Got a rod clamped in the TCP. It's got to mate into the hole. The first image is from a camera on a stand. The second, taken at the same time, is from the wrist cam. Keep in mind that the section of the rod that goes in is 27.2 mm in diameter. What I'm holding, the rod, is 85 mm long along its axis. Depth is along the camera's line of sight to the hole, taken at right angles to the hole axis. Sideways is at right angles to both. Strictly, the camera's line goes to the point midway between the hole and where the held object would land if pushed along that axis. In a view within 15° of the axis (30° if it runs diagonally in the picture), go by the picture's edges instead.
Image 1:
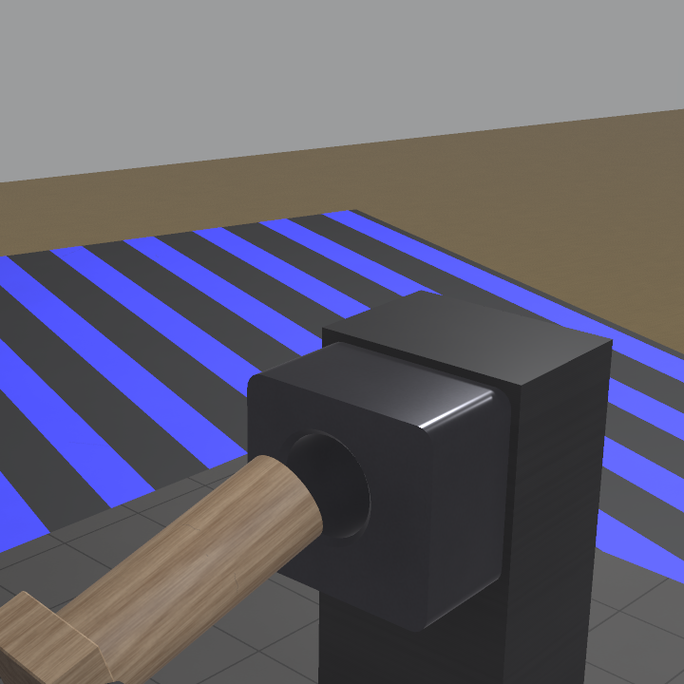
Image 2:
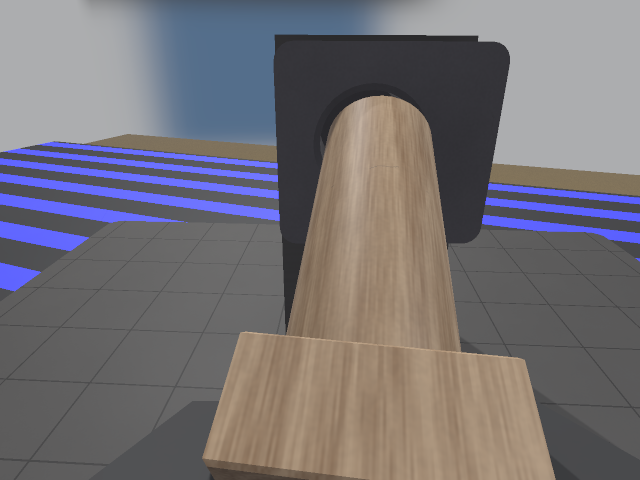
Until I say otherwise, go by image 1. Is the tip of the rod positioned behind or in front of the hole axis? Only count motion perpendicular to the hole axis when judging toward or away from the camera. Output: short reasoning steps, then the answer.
Image 1: tip at (286, 496), hole at (322, 488)
Image 2: tip at (378, 145), hole at (371, 144)
Let g be the gap along the axis, d the offset away from image 1's camera, and s the offset downward in image 1
s ≈ -2.3 mm
In image 1 it looks 9.5 mm out along the axis: 0.73 g + 0.69 d = 9.5
In image 2 it looks 1.6 mm across the axis (right is positive): -1.0 d + 0.07 s = 1.6
Solving: g = 14.7 mm, d = -1.8 mm
Final answer: In front

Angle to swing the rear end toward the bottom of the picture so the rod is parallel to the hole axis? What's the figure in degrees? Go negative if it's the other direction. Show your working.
Tip at (286, 496)
50 mm back along its center line: (144, 612)
If it were straight, that would be at (150, 565)
The difference has a component of 40.0 px toward the bottom of the picture
At about 4.06 px/mm, that's 40.0 / 4.06 = 9.9 mm
Its rear end leans asin(9.9 / 50) = 11° that way, so its tip points toward the top of the picture
Final answer: -11

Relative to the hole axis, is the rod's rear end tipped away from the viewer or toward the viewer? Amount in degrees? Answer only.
Away, 18°

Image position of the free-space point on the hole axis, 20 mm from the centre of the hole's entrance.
(273, 513)

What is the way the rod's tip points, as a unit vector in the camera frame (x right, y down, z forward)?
[0.70, -0.52, 0.49]

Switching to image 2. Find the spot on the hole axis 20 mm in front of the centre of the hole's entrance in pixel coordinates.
(380, 160)

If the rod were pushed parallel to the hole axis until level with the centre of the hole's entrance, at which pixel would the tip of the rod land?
(371, 135)

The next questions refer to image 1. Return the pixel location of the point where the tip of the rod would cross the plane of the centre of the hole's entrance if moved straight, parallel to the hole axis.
(322, 479)

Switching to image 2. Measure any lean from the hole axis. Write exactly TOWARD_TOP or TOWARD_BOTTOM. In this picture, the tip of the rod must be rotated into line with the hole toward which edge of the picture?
TOWARD_BOTTOM

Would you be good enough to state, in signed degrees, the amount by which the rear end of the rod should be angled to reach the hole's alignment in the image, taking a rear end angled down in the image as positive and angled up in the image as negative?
-20°
